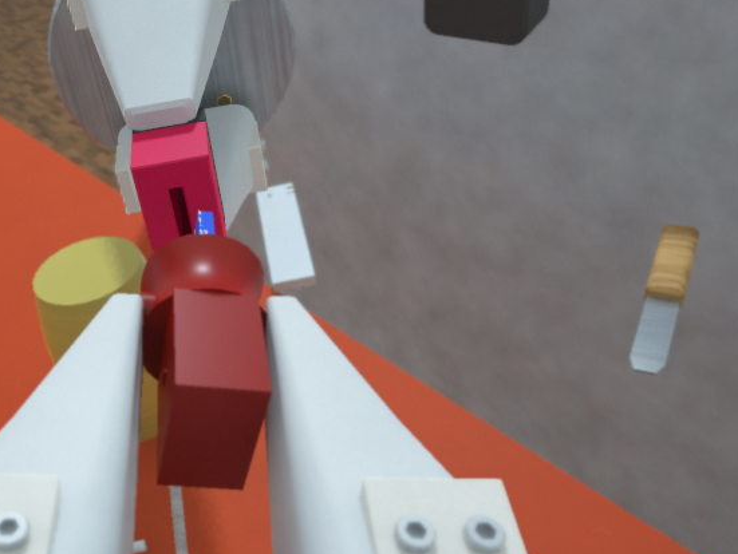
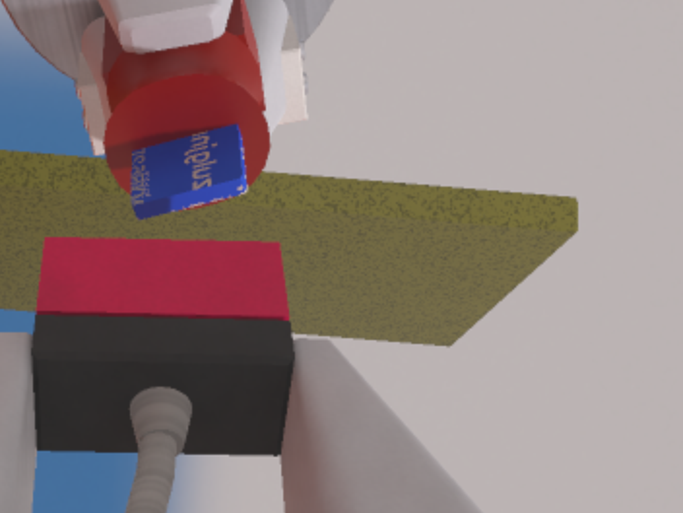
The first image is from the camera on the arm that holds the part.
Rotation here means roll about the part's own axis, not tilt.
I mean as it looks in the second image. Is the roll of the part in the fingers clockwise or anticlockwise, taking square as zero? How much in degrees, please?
Anticlockwise, 7 degrees
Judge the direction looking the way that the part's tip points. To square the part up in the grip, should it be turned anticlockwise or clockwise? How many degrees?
Anticlockwise, 7 degrees
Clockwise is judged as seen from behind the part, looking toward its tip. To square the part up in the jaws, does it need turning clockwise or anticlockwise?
Anticlockwise
